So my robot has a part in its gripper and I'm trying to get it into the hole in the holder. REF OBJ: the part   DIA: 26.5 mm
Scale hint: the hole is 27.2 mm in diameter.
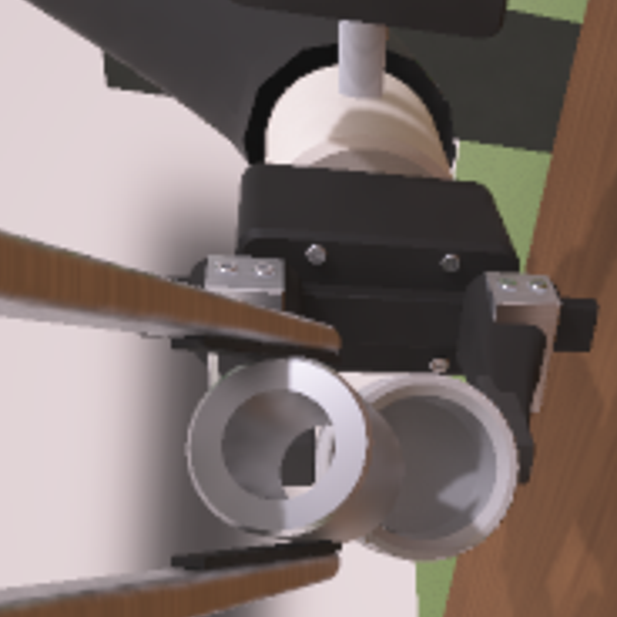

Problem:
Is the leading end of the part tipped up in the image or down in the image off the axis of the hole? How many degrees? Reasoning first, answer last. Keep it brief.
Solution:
Leading end at (327, 470)
30 mm back along its center line: (279, 444)
If it were straight, that would be at (337, 474)
The difference has a component of 29.6 px up in the image
At about 6.92 px/mm, that's 29.6 / 6.92 = 4.3 mm
Its rear end leans asin(4.3 / 30) = 8° that way, so its leading end points down in the image
Answer: down, 8 deg
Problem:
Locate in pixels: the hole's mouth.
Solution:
(427, 467)
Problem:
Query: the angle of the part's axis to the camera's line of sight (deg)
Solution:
15 deg
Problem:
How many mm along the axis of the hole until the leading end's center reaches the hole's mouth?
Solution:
Hard to tell from nearly end-on: about 0 to 15 mm. A side view would help.
